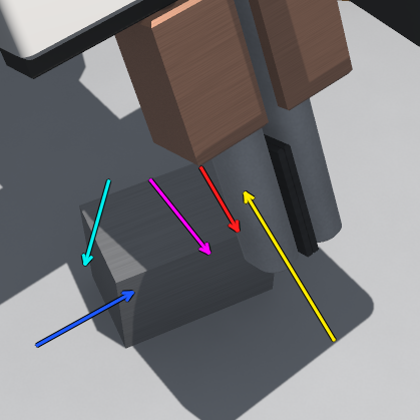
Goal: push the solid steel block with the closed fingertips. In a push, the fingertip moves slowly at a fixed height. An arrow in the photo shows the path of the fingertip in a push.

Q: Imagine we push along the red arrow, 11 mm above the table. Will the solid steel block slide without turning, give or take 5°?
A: No.
